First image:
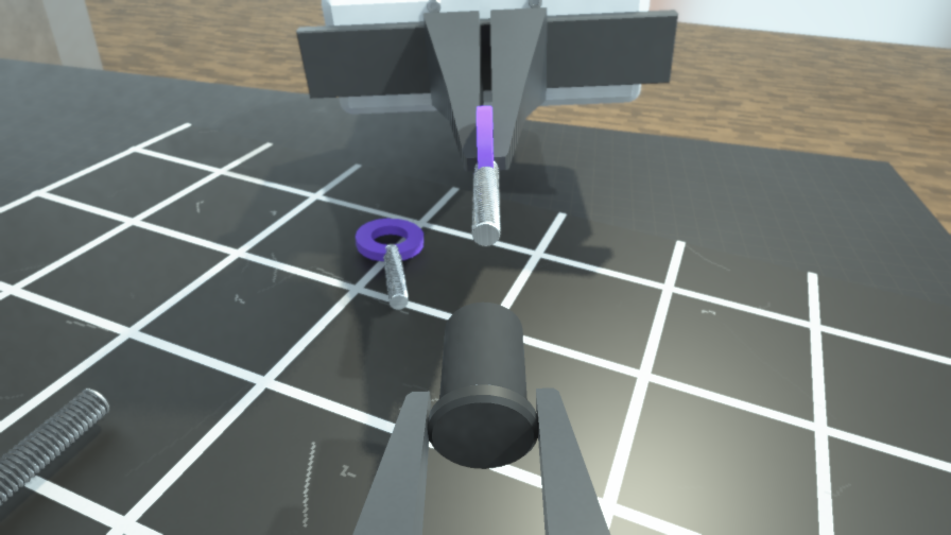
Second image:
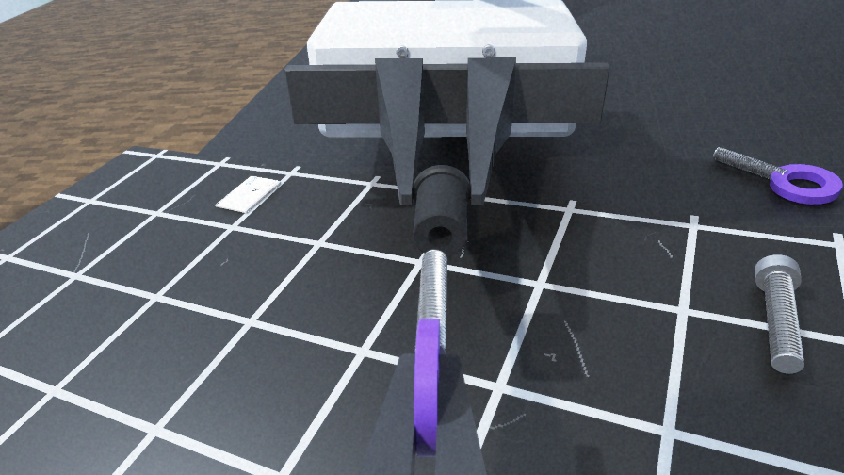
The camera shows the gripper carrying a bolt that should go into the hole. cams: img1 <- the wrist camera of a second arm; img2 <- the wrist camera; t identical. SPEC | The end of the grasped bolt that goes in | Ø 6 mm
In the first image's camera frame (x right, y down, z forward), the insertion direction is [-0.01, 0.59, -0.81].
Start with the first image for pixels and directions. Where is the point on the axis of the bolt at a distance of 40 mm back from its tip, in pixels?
(486, 148)
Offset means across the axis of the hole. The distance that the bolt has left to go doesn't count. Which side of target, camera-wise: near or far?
Near.
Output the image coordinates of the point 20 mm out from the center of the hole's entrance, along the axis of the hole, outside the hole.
(484, 267)
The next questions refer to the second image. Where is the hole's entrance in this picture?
(440, 237)
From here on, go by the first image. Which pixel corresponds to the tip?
(485, 235)
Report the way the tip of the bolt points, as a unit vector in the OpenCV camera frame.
[-0.01, 0.59, -0.81]
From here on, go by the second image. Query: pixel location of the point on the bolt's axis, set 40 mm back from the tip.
(428, 400)
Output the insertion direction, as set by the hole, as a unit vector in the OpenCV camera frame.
[0.04, -0.58, 0.82]
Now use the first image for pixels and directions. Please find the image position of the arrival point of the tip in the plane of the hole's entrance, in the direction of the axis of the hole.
(485, 297)
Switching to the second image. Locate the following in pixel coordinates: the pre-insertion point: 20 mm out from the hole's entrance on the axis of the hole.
(438, 285)
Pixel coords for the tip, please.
(434, 259)
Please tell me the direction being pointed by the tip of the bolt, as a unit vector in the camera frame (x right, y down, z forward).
[0.04, -0.58, 0.82]
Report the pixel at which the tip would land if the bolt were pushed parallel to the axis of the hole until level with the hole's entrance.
(437, 211)
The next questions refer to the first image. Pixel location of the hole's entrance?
(483, 330)
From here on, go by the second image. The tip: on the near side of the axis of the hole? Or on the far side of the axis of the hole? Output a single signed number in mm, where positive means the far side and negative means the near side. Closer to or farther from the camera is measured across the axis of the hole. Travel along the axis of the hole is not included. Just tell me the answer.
-8.1
